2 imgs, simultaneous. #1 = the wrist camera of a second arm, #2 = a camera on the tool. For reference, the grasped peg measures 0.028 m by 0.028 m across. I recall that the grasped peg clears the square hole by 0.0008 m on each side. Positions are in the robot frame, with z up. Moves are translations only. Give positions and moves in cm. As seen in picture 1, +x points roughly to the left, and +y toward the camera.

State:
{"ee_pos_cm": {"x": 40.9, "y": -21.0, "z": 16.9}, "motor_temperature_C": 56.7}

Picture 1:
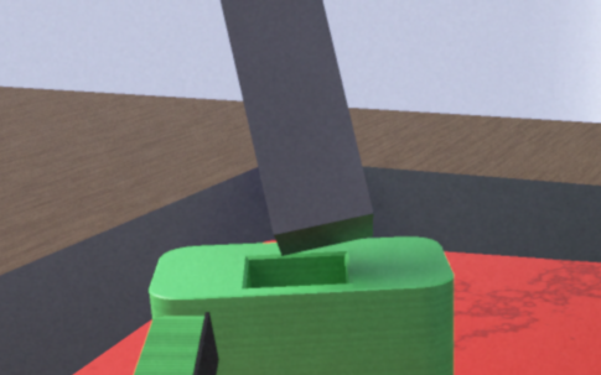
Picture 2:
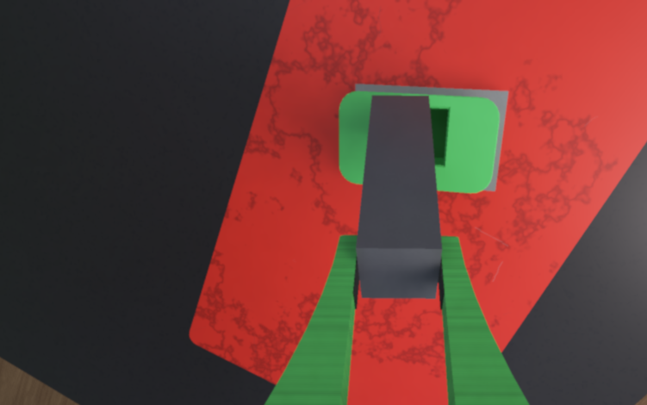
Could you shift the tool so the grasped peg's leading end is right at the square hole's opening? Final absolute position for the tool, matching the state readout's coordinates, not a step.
{"x": 41.8, "y": -21.7, "z": 15.7}
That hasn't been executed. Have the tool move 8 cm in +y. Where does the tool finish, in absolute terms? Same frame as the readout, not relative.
{"x": 40.9, "y": -13.0, "z": 16.9}
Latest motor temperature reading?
56.7 C
